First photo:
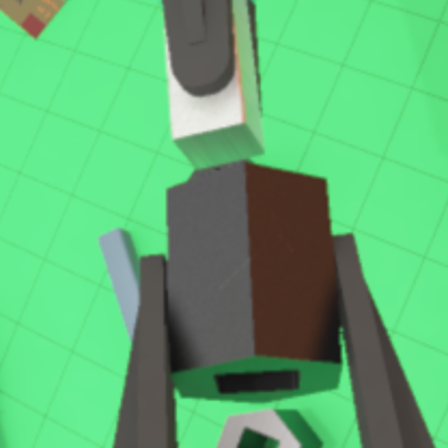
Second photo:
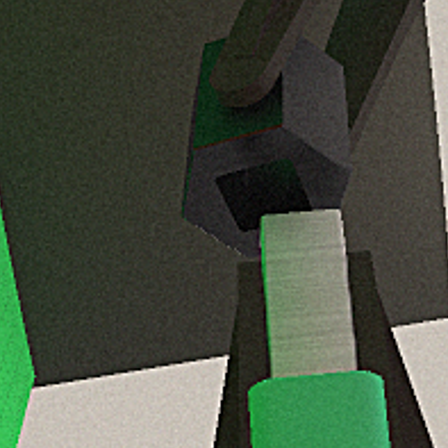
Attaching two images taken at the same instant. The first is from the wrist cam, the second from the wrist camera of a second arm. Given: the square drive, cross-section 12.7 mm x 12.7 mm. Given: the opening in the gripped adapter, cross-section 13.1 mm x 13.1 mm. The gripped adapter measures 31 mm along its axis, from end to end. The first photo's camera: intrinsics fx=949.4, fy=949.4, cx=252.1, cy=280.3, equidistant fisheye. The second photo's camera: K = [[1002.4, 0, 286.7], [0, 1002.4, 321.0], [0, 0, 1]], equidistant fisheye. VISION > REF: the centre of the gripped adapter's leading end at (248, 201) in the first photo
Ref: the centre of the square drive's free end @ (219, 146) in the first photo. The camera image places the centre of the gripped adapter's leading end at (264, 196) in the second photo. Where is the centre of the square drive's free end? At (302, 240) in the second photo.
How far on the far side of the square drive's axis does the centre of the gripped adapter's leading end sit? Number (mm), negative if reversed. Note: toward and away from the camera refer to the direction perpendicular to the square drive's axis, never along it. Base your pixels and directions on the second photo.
-2.4
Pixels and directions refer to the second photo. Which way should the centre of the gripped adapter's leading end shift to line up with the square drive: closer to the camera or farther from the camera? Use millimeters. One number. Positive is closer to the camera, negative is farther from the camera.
-2.4
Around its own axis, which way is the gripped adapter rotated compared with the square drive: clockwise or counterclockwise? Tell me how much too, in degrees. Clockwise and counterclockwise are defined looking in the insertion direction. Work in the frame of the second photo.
14 deg clockwise
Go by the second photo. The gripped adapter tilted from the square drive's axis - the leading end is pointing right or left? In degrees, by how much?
3 deg left
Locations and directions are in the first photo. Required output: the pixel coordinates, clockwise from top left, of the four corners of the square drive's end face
(170, 139), (245, 121), (266, 154), (196, 169)
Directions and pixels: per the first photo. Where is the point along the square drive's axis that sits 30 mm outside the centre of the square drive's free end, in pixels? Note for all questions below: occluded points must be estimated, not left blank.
(237, 319)
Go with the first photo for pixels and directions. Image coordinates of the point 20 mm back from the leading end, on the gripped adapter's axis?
(254, 315)
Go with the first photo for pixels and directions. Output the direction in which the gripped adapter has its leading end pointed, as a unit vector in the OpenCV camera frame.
[-0.05, -0.93, 0.35]
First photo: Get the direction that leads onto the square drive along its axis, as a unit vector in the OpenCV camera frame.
[-0.10, -0.94, 0.32]
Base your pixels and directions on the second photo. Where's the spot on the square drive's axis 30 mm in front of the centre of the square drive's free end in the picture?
(291, 121)
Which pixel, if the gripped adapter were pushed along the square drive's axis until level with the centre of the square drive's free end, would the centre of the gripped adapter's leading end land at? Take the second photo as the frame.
(266, 232)
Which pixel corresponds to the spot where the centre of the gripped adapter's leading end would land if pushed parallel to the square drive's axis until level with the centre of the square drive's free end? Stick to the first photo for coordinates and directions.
(243, 156)
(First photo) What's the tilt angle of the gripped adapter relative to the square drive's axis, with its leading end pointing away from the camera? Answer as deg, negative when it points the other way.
2
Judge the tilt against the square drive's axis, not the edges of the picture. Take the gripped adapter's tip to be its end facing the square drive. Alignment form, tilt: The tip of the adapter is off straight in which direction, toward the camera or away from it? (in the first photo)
The tip is off straight by 2° away from the camera.
